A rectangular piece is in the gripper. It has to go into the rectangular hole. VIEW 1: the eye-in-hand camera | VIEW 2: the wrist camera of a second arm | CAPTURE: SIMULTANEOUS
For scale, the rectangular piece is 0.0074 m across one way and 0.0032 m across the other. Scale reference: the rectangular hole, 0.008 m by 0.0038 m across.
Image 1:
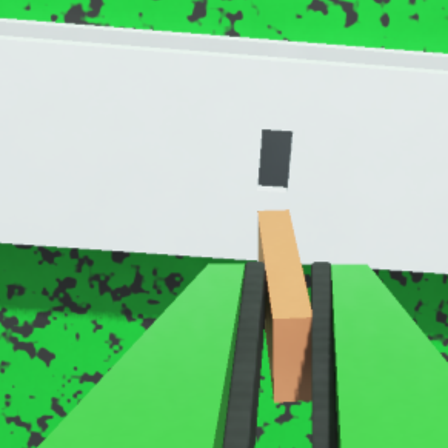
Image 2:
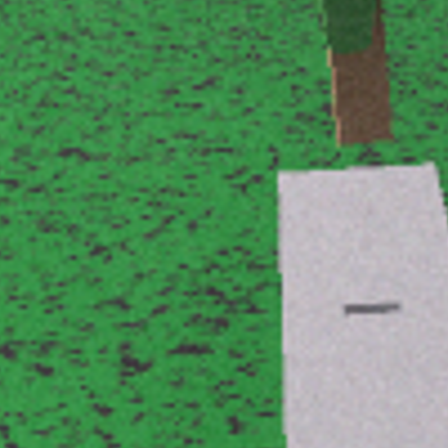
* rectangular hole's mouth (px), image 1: (275, 161)
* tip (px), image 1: (273, 244)
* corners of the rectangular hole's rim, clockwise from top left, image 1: (262, 129), (293, 131), (287, 192), (257, 190)
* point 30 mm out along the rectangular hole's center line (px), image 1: (273, 267)
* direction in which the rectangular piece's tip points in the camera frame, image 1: [-0.10, -0.27, 0.96]
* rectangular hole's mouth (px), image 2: (372, 308)
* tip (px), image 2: (365, 140)
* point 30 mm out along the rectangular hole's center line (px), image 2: (362, 101)
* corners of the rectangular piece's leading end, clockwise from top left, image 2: (336, 141), (390, 135), (393, 140), (339, 146)
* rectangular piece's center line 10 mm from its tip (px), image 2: (358, 68)
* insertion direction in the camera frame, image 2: [0.06, 0.93, 0.35]
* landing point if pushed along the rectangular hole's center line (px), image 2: (373, 308)
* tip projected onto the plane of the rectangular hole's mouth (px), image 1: (274, 162)

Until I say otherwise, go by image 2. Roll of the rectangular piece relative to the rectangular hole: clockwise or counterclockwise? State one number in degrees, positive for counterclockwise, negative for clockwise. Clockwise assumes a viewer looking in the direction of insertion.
5

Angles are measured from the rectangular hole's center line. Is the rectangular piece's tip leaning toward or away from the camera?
It's leaning toward the camera.

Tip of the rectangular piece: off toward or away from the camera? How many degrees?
Toward, 4°
